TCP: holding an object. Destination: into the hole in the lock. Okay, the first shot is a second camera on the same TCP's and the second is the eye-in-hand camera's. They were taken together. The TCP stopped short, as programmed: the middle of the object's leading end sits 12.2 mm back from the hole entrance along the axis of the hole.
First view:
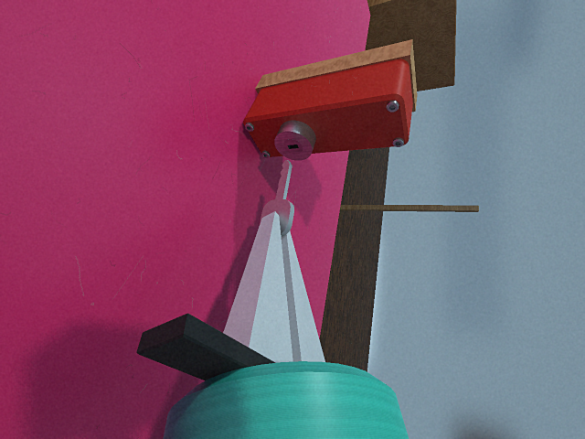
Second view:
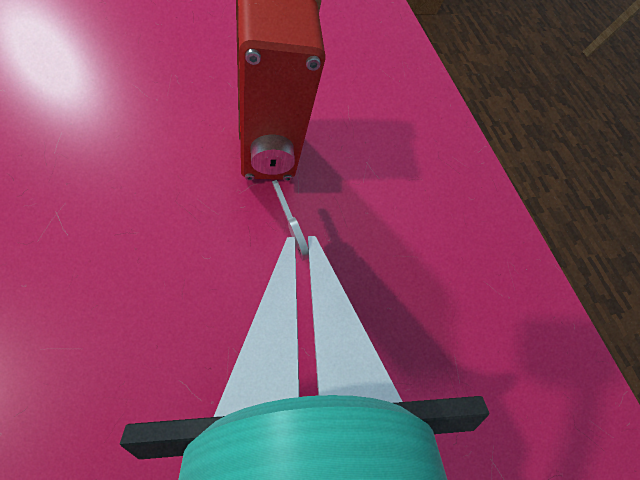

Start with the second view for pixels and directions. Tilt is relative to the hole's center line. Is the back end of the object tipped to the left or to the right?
right
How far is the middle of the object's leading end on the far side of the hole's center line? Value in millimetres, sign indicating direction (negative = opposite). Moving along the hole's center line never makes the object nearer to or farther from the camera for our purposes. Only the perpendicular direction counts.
-0.1
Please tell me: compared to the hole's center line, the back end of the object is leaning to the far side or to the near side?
Far side
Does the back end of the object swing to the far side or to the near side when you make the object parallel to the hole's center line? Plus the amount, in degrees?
3 deg to the near side
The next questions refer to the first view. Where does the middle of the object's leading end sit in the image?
(287, 161)
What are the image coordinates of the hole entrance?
(293, 146)
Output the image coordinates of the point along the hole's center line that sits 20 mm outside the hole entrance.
(283, 170)
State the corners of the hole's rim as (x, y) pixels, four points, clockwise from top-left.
(287, 145), (297, 144), (298, 148), (289, 149)
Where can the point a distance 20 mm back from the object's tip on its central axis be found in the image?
(281, 192)
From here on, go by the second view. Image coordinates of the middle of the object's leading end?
(274, 181)
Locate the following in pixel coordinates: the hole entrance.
(273, 162)
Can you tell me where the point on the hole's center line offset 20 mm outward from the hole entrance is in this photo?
(275, 194)
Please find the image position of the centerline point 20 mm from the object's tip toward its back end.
(287, 212)
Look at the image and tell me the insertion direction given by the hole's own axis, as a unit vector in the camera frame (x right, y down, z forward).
[-0.11, -0.92, 0.38]
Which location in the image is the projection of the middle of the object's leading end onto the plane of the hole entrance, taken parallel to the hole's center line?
(273, 162)
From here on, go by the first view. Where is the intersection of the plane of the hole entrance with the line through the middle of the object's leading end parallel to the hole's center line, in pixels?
(293, 146)
